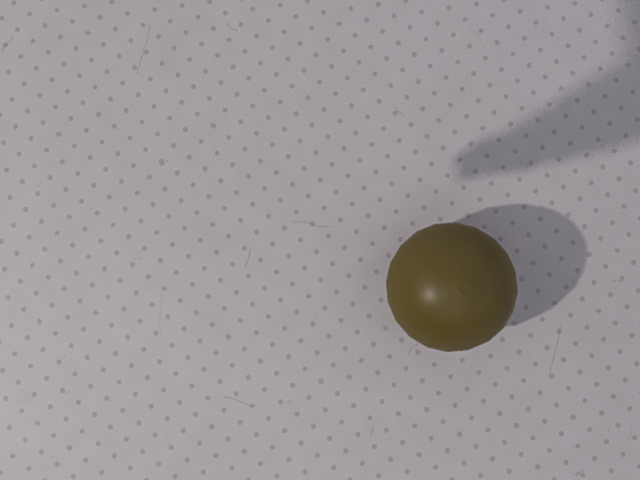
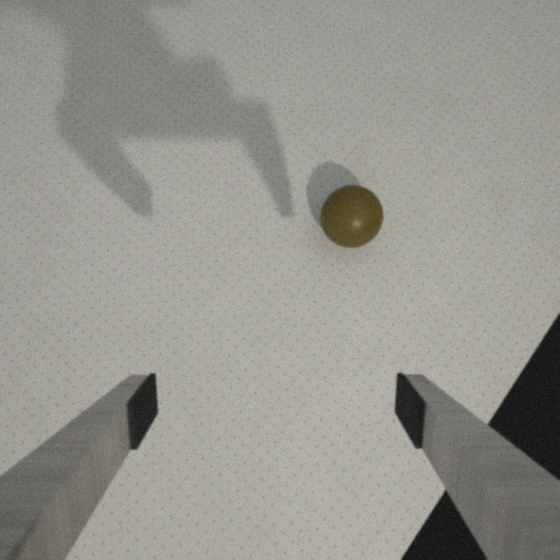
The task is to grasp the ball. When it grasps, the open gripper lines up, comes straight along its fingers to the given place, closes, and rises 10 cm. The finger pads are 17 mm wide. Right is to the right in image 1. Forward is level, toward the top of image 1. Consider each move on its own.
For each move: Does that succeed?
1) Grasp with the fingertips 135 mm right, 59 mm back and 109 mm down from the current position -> Yes
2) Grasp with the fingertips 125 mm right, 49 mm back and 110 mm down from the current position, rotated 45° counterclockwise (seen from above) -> Yes
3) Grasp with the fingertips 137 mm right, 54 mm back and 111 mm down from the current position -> Yes
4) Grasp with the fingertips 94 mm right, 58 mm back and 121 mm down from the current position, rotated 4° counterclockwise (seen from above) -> No
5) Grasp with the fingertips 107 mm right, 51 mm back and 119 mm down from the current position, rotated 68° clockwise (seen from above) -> Yes
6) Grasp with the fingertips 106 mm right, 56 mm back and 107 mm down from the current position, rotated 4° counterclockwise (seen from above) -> No
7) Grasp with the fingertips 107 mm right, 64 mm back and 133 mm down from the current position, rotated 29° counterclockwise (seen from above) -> No
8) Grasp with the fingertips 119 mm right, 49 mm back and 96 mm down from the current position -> No
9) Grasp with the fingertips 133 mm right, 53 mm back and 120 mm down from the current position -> Yes
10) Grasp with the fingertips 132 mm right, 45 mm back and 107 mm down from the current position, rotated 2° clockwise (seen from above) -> Yes
